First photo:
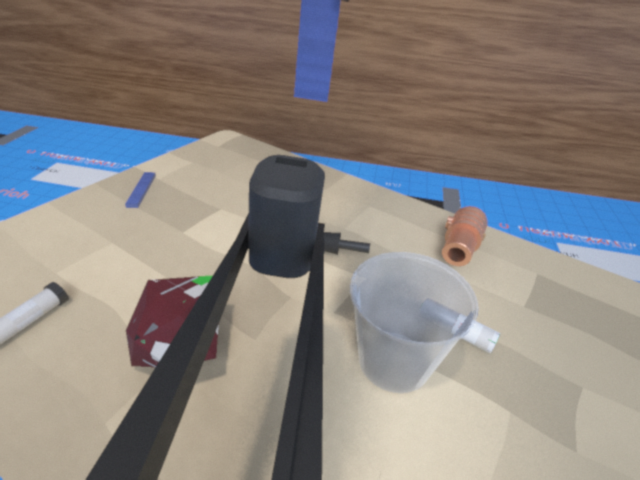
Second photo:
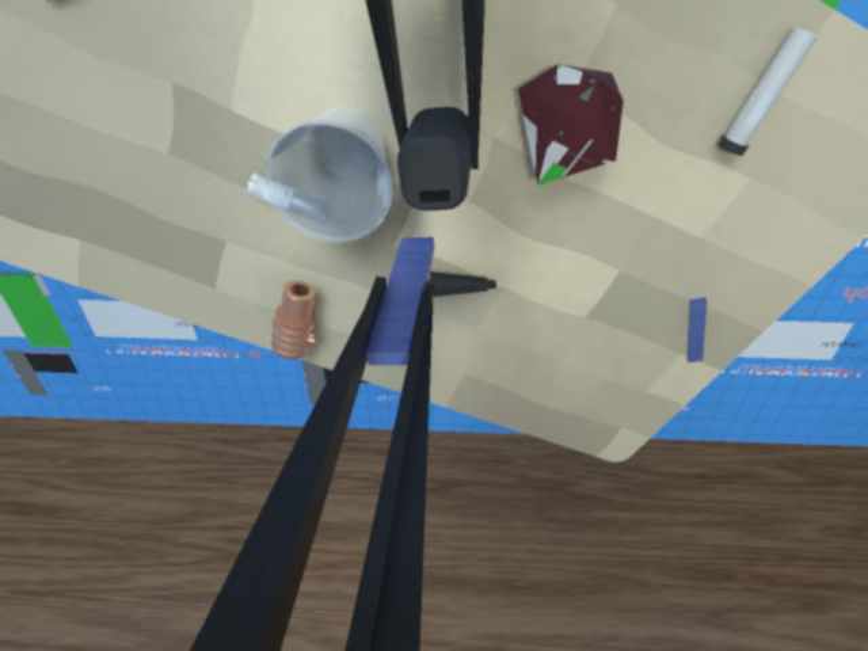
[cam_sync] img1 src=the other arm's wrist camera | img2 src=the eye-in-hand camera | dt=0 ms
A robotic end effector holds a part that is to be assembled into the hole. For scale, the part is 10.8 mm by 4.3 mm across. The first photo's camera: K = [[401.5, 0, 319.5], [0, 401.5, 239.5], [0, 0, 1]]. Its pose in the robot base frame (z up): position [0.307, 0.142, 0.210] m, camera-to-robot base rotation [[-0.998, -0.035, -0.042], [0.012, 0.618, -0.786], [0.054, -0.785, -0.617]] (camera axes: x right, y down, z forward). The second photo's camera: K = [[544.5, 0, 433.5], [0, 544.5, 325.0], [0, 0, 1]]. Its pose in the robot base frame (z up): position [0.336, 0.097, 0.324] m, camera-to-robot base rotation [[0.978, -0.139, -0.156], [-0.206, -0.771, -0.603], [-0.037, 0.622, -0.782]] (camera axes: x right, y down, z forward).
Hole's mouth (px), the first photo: (291, 162)
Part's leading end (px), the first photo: (311, 97)
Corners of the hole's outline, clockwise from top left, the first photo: (276, 156), (307, 161), (306, 167), (274, 162)
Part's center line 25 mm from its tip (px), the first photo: (320, 11)
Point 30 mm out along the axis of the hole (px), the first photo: (298, 73)
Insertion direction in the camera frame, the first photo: [-0.12, 0.77, 0.63]
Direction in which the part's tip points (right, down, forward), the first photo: [-0.12, 0.77, 0.63]
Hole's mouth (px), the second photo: (434, 196)
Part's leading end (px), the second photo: (418, 243)
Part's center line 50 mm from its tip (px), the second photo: (394, 336)
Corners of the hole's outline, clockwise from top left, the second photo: (418, 191), (449, 189), (450, 201), (419, 202)
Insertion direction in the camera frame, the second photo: [0.11, -0.61, 0.79]
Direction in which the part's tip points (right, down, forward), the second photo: [0.10, -0.61, 0.79]
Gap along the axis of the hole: 21.0 mm
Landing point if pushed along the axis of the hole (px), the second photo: (425, 214)
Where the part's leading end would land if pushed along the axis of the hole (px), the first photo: (305, 154)

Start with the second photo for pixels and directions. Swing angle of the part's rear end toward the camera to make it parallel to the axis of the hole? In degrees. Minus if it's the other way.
0

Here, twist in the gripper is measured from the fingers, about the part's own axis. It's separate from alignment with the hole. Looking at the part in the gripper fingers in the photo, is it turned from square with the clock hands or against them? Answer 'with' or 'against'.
against

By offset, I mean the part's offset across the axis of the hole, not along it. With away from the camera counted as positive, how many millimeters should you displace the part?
-7.8 mm

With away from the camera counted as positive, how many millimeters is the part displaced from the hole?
7.8 mm

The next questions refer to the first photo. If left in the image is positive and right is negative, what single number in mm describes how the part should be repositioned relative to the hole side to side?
+4.6 mm

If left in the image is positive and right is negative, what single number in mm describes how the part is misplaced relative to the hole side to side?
-4.6 mm
